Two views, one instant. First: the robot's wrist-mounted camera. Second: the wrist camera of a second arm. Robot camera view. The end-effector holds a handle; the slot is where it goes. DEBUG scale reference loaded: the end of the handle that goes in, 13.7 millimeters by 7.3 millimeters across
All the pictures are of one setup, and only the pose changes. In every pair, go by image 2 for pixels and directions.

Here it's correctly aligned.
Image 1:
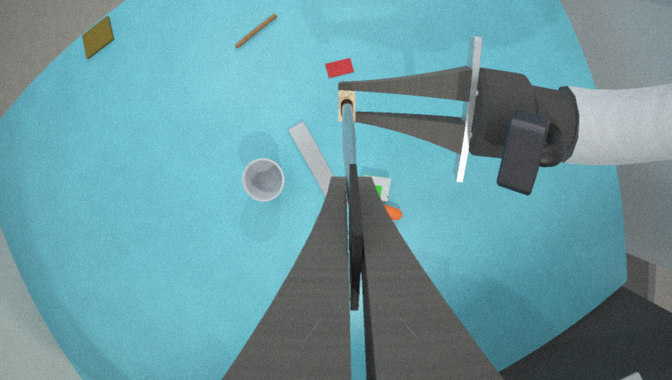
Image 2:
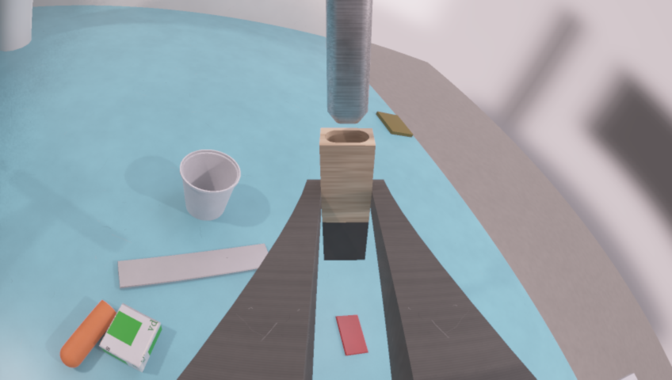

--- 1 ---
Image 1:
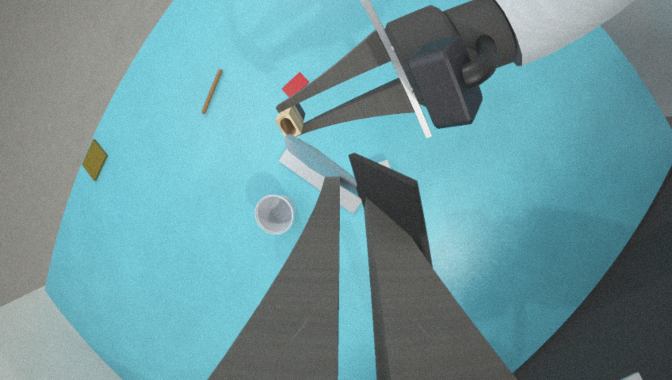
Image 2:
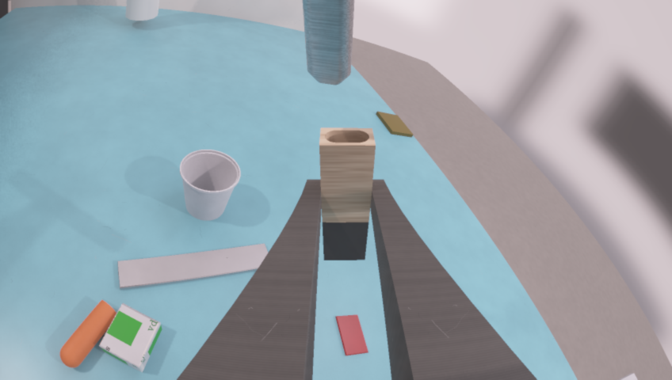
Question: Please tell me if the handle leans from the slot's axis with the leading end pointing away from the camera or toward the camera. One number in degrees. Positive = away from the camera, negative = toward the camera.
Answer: 22
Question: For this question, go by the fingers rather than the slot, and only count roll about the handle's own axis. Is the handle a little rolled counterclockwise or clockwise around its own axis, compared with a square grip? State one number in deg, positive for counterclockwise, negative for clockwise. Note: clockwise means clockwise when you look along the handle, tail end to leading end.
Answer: 17
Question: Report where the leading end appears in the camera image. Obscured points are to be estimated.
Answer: x=329, y=79
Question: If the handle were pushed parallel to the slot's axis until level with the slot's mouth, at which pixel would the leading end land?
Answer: x=329, y=136
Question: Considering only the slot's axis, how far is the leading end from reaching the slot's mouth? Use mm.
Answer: 21.1 mm

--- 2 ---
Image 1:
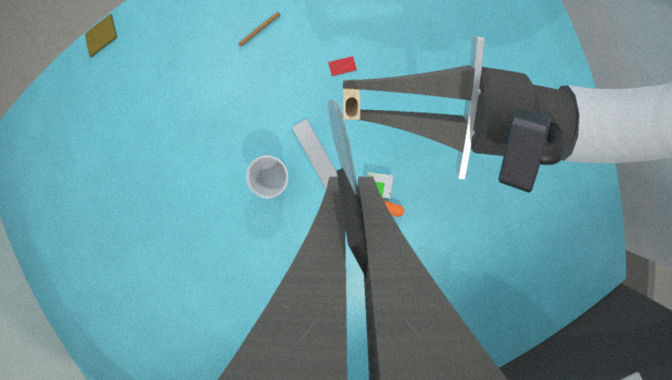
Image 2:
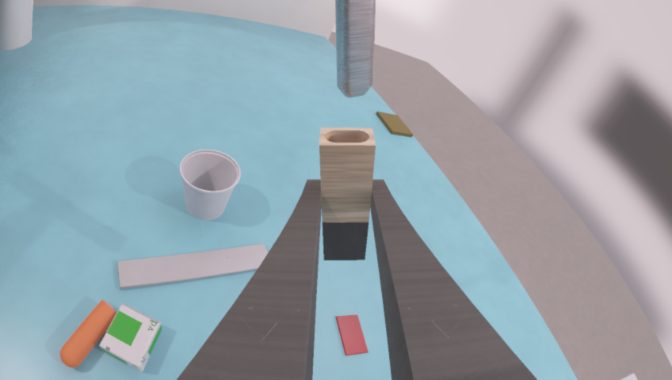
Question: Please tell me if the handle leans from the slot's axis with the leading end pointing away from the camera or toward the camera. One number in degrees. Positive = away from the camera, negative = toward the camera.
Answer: 5
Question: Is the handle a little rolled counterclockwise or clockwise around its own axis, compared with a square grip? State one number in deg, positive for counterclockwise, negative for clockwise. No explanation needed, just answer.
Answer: 22
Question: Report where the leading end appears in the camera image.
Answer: x=355, y=94
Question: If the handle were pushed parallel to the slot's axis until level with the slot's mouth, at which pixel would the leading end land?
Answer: x=354, y=119
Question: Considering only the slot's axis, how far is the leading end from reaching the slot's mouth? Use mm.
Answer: 10.8 mm

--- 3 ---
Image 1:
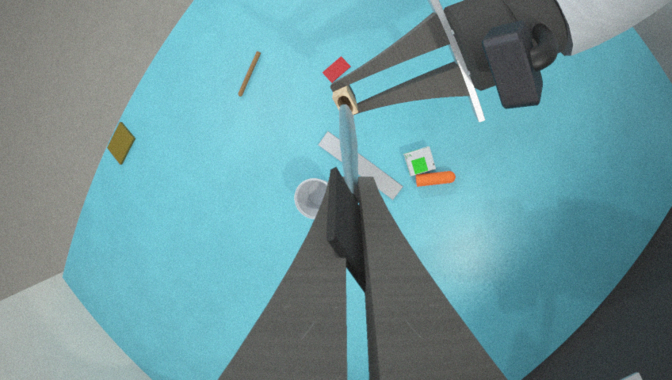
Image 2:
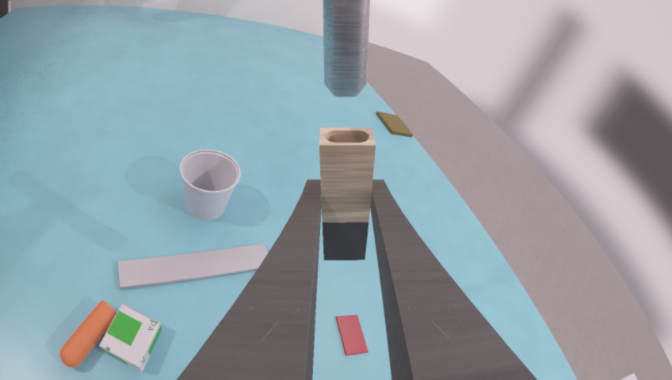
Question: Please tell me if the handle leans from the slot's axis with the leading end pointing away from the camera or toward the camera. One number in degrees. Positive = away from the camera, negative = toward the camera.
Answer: 0
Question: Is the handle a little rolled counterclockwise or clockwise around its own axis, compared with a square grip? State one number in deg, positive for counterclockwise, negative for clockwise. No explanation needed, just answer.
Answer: 27
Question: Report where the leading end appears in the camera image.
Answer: x=345, y=94
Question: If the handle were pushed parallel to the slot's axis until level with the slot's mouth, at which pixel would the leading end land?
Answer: x=344, y=136
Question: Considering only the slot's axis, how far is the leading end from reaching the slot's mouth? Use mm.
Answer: 15.9 mm
